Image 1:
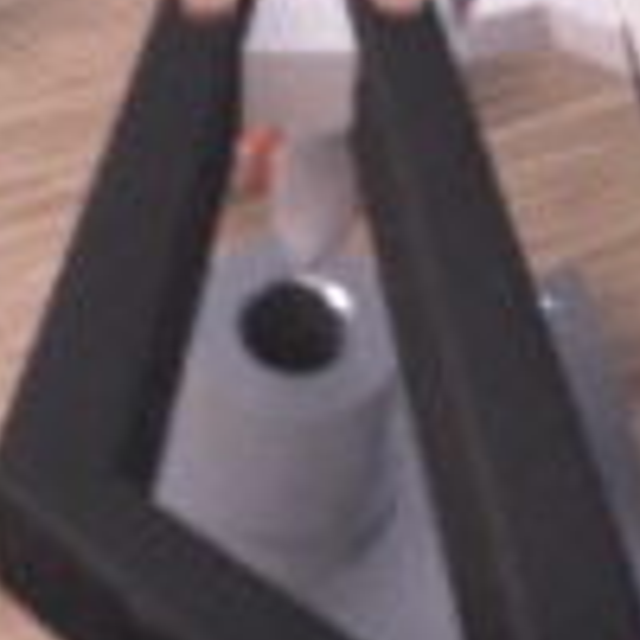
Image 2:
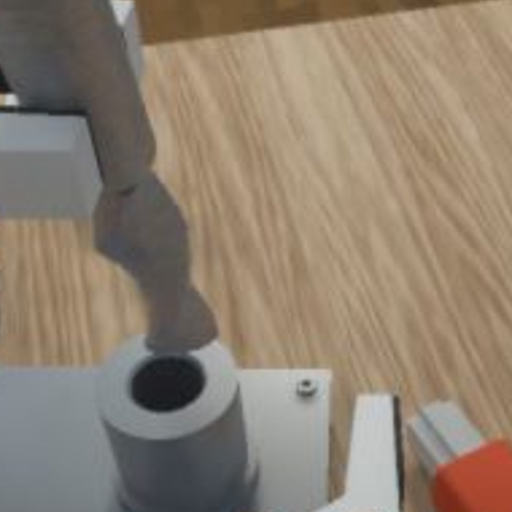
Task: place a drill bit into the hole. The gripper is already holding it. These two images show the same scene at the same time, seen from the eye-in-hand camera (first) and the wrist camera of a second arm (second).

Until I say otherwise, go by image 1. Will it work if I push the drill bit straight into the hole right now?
Not yet. Swing the drill bit's top 16° to the left, pivoting on its leading end. Move the drill bit 4.6 mm nearer to the camera. Then push it straight in.
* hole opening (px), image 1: (294, 323)
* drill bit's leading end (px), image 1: (297, 226)
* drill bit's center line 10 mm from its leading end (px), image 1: (323, 172)
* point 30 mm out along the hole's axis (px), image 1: (303, 154)
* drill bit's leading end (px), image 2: (182, 338)
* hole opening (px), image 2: (166, 381)
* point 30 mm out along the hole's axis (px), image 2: (139, 261)
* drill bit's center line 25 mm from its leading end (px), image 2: (152, 266)
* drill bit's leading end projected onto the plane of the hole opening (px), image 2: (191, 383)
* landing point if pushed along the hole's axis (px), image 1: (293, 291)
